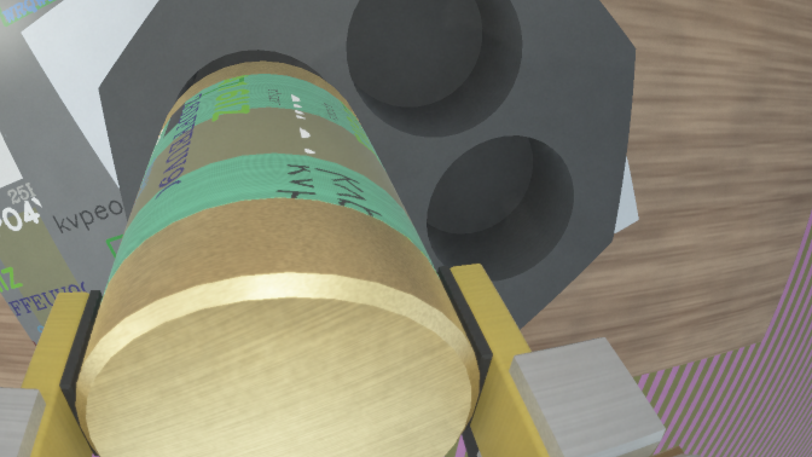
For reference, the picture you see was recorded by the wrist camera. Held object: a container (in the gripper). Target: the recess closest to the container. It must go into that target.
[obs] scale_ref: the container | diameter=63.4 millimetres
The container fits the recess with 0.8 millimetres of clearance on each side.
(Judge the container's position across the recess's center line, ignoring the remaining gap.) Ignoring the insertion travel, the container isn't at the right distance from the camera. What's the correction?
Move it farther from the camera.
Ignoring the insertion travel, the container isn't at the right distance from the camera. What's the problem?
It's too close to the camera.
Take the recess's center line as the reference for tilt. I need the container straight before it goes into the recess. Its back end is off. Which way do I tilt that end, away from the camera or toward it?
Toward the camera.
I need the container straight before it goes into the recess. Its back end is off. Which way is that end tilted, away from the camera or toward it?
Away from the camera.
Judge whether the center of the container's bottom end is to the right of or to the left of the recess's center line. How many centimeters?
Right, 0.26 cm
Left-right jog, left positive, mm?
2.6 mm
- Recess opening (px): (257, 140)
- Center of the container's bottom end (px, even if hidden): (261, 160)
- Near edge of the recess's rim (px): (272, 51)
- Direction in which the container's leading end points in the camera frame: [-0.06, -0.47, 0.88]
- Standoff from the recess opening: 2.88 cm
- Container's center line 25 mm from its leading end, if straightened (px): (256, 193)
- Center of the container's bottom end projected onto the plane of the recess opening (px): (265, 132)
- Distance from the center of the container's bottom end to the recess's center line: 0.42 cm
